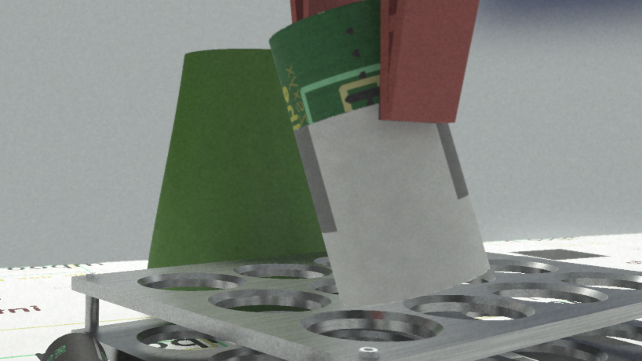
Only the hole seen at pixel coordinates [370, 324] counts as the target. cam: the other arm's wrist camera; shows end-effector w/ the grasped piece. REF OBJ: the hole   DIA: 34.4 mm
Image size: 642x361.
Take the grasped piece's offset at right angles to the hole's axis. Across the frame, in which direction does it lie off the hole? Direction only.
right
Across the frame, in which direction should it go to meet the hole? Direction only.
left
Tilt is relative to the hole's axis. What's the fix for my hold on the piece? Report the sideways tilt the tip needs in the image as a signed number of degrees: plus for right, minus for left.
-16°
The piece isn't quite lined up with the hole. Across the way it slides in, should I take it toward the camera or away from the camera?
away
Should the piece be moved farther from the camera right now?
Yes
